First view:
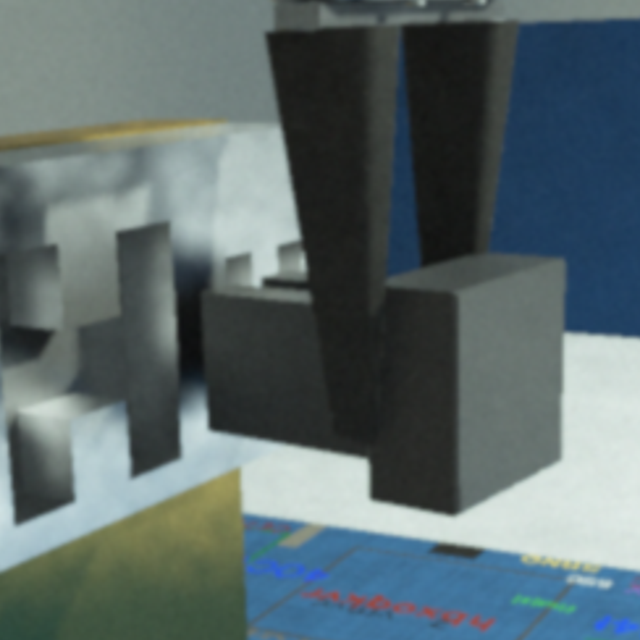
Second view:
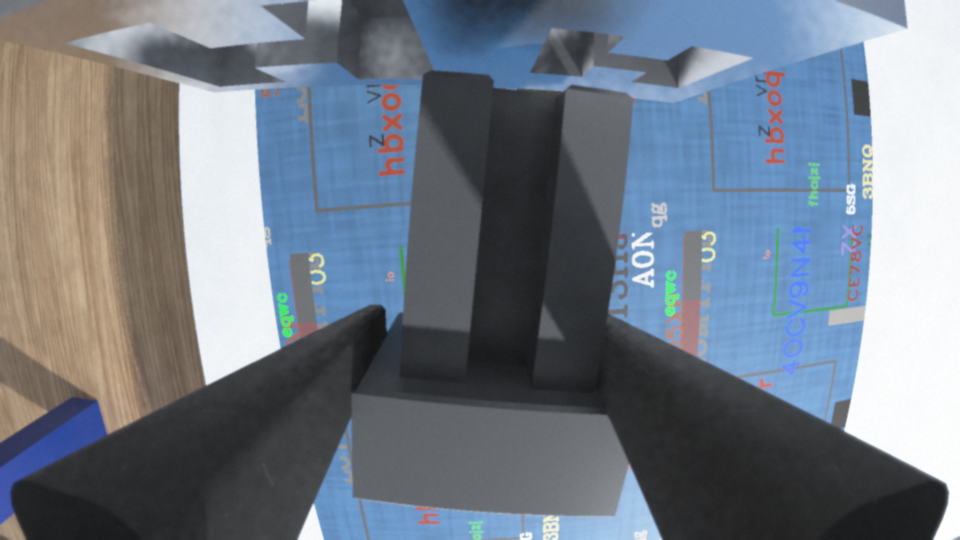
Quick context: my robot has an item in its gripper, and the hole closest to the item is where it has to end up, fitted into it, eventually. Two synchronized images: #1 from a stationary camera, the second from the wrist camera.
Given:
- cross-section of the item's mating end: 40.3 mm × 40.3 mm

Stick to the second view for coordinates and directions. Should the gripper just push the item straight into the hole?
No. Tilt the item's back end 3° to the right, pivoting on its tip. Move the item 23.8 mm to the right and 1.1 mm toward the viewer. Then guide it straight in.
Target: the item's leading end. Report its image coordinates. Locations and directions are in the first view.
(246,348)
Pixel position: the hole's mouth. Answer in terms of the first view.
(266,313)
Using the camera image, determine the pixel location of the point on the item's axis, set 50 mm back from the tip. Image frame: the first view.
(389,367)
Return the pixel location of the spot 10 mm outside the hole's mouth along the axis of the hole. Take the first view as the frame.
(294,316)
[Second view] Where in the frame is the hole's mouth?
(628,63)
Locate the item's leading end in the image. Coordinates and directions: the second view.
(522,94)
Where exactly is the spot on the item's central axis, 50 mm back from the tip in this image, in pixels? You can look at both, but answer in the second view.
(500,309)
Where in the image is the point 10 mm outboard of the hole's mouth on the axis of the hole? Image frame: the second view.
(627,106)
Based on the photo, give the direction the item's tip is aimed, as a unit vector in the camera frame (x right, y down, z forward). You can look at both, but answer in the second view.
[0.10, -0.98, -0.18]
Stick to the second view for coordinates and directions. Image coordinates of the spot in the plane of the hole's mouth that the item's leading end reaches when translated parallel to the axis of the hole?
(523,59)
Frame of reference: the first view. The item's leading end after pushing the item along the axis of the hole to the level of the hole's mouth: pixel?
(222,345)
